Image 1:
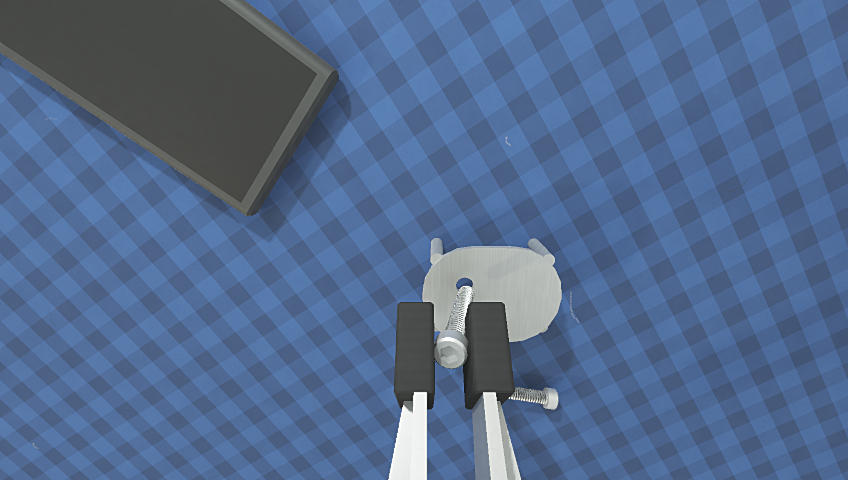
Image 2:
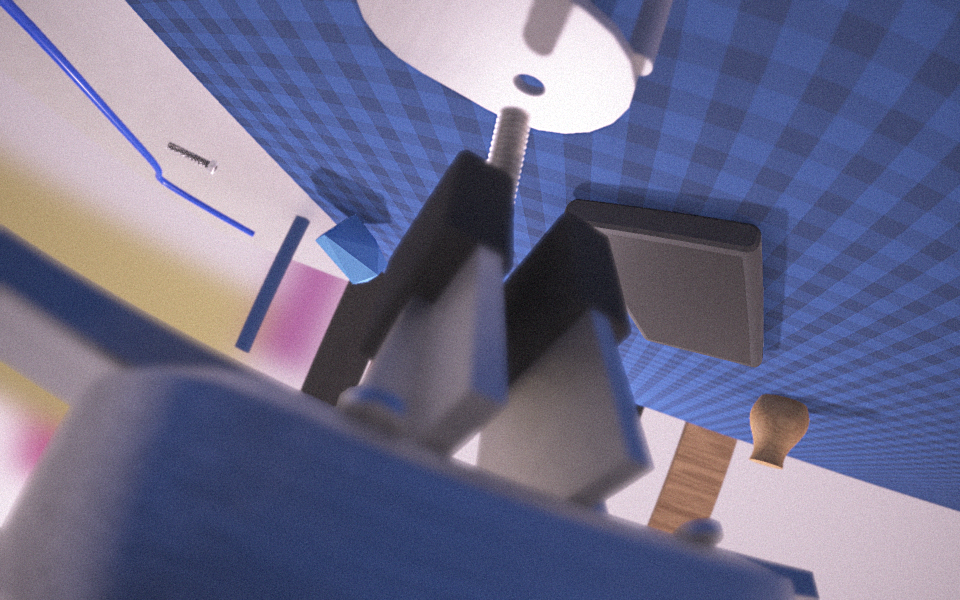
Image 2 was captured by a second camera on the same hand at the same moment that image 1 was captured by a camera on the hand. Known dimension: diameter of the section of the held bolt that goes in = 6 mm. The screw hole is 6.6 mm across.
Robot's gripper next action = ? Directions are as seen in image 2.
Swing the held bolt's back end 11° to the left and 2° nearer to the camera, pivoting on its tip. Then guide it straight in.
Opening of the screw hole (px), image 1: [464, 285]
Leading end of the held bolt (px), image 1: [466, 293]
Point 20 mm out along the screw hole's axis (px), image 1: [469, 309]
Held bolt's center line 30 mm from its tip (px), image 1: [454, 335]
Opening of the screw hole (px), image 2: [529, 85]
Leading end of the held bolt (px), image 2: [515, 113]
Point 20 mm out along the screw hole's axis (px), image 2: [488, 173]
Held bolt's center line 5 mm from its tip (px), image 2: [510, 137]
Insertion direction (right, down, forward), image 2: [0.38, -0.90, 0.21]
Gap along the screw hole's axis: 6.8 mm
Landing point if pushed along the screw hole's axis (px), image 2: [528, 85]
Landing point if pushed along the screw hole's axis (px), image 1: [465, 285]
